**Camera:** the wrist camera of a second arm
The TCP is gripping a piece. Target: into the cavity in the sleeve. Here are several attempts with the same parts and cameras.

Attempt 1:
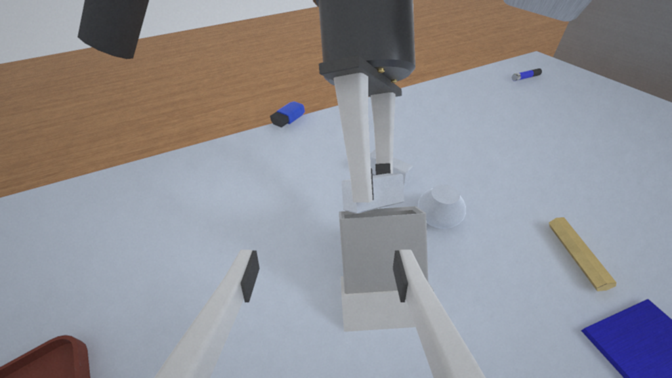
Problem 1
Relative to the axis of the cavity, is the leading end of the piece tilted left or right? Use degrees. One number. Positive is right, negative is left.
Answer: 0.0
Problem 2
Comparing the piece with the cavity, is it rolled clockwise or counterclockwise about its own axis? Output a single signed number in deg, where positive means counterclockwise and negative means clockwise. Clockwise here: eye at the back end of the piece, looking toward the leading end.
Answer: 36.4
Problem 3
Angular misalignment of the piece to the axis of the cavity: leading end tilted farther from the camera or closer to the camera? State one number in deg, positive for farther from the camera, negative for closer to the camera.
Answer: 0.0

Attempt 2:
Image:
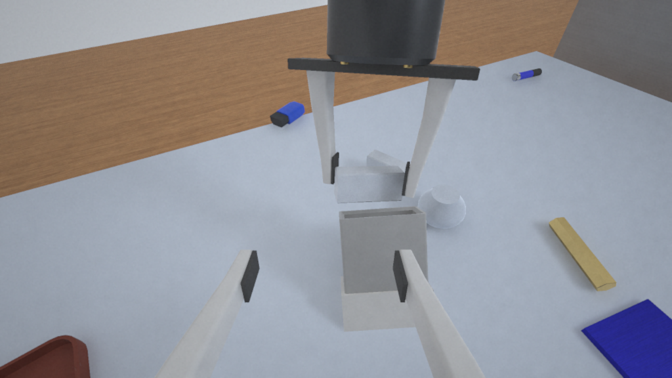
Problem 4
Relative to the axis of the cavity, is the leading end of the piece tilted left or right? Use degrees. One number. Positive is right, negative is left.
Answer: -7.9
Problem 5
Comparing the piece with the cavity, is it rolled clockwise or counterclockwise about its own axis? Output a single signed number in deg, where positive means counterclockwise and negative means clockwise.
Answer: 8.1
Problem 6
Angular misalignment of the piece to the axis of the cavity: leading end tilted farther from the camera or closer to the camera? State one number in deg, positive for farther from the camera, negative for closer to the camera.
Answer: 17.7

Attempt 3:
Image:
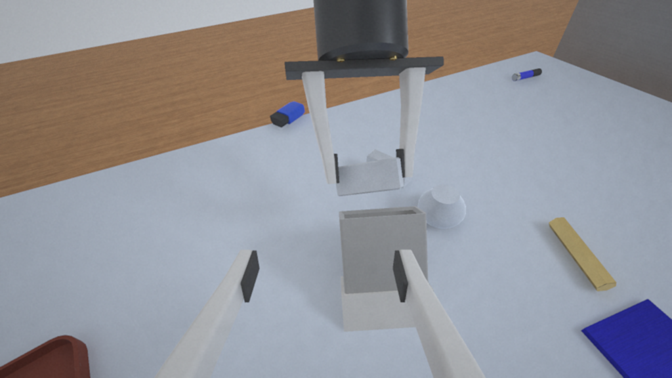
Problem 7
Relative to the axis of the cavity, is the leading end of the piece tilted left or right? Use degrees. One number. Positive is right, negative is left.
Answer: 5.0
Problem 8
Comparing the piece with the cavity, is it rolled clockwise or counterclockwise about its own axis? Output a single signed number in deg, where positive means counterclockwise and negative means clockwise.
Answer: -21.2
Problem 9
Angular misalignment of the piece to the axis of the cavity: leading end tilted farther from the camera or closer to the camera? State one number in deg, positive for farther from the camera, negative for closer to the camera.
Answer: -3.6

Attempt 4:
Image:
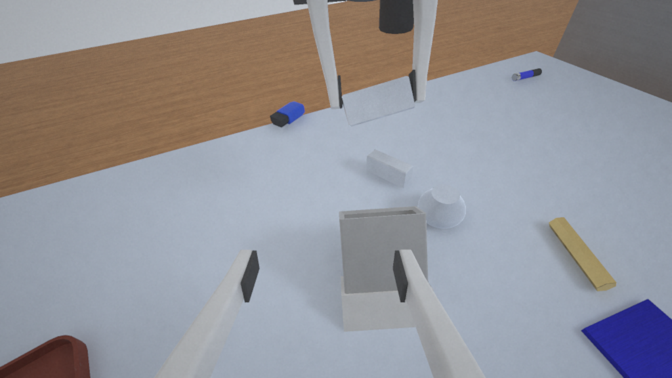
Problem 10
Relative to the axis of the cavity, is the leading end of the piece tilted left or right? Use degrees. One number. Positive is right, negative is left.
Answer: 11.0
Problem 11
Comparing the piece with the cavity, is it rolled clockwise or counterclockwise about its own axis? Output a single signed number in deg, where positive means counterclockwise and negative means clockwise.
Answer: 0.0
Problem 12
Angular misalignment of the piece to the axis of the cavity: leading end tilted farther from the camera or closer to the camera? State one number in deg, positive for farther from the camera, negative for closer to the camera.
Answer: 7.8

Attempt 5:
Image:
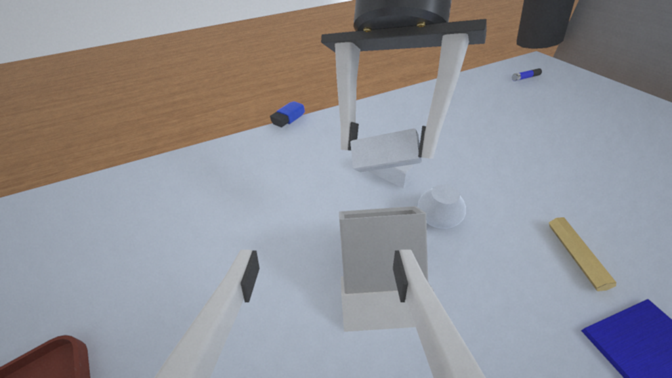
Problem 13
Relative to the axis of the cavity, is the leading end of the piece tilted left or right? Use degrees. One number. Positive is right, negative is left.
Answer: 2.9
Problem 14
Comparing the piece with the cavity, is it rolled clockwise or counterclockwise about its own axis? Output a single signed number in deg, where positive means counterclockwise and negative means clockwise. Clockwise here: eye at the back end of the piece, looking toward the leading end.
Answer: -21.6
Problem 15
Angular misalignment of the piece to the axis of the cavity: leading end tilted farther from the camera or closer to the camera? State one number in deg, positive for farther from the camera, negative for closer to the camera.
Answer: -14.2

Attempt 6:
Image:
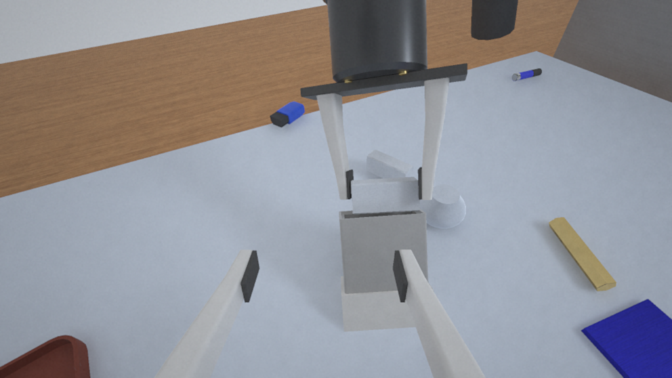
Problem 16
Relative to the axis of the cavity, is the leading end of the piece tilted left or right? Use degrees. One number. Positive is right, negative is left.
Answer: -1.4
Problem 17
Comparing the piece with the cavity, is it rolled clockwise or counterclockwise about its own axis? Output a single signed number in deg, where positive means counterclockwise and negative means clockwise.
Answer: -1.4
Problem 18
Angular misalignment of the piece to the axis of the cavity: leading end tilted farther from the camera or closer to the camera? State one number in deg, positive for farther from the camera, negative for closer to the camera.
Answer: 5.7

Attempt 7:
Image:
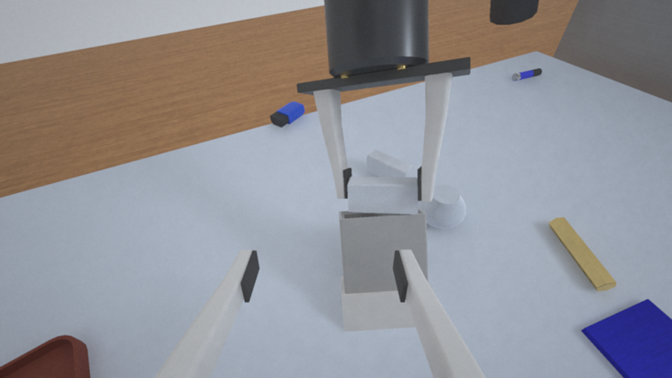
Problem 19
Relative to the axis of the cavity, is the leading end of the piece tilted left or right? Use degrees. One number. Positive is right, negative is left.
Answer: -3.1
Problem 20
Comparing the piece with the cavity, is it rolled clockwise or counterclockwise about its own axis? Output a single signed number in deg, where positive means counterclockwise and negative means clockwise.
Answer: -9.9
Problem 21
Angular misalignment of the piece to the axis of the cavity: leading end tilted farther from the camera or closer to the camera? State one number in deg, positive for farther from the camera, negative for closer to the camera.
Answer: 16.0

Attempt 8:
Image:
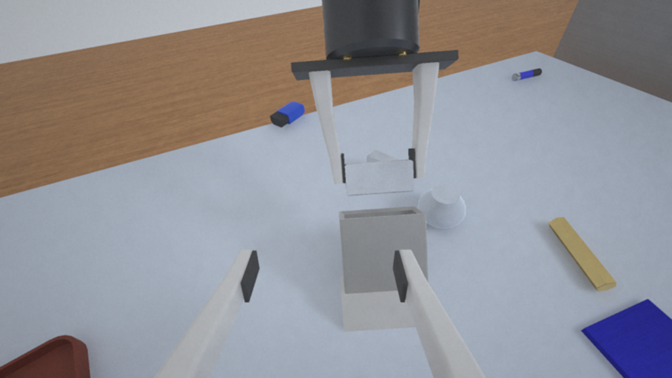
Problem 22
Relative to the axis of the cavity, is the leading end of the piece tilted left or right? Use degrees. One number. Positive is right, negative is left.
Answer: 0.0
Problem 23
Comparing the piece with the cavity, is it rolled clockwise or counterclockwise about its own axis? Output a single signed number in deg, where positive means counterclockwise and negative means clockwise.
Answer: 0.0
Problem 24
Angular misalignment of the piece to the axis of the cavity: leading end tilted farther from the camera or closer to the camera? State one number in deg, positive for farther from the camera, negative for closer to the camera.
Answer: 0.0
